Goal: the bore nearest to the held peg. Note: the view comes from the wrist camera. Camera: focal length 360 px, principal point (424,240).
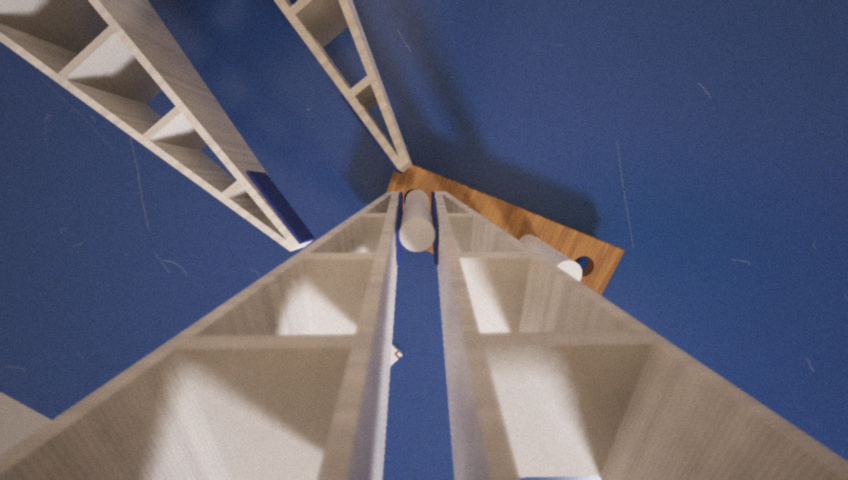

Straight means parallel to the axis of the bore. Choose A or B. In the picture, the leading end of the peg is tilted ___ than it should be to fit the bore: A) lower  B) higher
B

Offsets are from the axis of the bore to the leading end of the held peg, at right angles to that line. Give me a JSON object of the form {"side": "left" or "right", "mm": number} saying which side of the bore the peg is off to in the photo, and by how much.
{"side": "right", "mm": 1.1}

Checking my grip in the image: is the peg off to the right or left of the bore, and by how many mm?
Right, 1.1 mm
